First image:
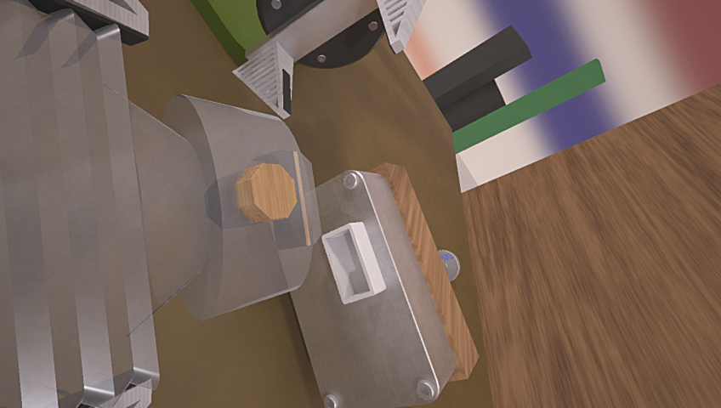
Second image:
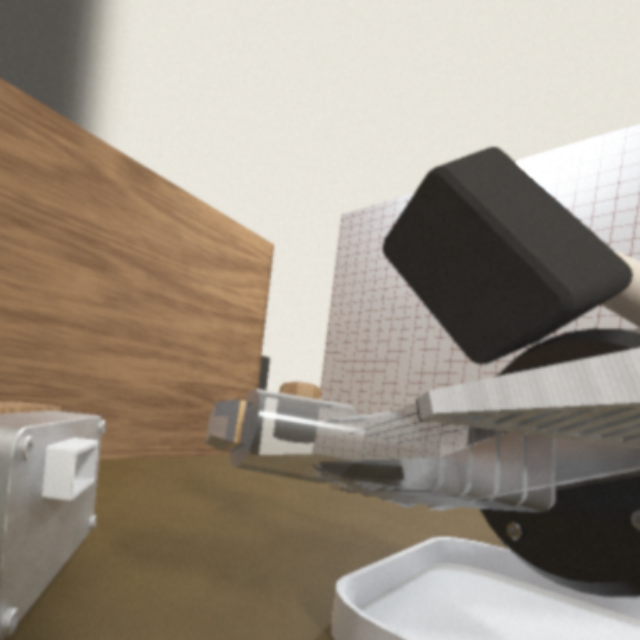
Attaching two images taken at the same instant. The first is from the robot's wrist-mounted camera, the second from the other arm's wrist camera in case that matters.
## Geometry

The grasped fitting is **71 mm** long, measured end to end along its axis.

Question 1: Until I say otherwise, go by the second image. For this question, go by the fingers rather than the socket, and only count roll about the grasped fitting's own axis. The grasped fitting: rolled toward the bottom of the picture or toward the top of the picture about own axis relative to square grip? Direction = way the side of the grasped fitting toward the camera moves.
Down

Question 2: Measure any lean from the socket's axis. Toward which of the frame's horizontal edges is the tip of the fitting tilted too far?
Toward the top edge

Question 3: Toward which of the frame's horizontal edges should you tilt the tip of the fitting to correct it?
Toward the bottom edge

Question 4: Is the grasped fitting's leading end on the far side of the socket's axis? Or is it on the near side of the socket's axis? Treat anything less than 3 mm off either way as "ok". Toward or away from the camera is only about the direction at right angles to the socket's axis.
Near side

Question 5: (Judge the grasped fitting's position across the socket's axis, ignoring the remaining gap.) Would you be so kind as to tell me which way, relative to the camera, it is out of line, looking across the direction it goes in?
Toward the camera

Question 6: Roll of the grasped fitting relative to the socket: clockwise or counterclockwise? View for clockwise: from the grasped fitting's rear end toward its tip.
Clockwise
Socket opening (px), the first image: [346, 264]
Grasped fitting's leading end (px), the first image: [304, 201]
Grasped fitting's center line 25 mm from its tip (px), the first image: [223, 204]
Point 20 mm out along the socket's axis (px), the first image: [315, 273]
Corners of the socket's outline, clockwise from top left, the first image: [324, 239], [348, 228], [370, 291], [344, 299]
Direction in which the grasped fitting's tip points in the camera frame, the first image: [0.56, -0.04, 0.83]
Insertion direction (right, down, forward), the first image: [0.50, -0.01, 0.86]
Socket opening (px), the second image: [86, 467]
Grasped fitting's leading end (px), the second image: [210, 424]
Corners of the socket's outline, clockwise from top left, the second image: [76, 454], [97, 445], [93, 478], [73, 494]
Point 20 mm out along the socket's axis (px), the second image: [142, 474]
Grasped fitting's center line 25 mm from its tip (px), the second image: [297, 440]
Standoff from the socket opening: 40.1 mm
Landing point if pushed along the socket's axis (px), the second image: [75, 409]
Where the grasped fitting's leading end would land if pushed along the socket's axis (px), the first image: [373, 201]
